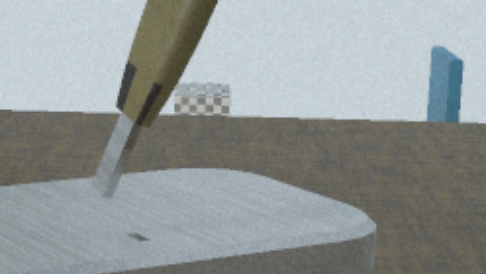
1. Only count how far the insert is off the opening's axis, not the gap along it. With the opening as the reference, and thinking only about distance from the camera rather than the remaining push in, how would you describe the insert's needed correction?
Further from the camera
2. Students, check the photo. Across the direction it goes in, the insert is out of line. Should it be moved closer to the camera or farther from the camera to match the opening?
Farther
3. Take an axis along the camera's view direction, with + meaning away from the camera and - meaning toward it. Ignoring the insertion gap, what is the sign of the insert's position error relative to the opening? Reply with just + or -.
-
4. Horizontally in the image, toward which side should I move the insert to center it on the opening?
The right.
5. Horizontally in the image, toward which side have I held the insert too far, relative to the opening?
The left.
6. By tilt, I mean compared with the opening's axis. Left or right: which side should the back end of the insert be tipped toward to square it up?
Left
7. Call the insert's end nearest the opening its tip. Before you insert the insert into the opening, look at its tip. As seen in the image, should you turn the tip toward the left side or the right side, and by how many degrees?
The right side, 20.7 degrees
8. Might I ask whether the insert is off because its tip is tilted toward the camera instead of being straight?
No
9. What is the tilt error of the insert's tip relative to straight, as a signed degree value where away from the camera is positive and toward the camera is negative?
+5.7°
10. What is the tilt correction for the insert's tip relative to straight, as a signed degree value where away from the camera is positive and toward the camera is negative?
-5.7°
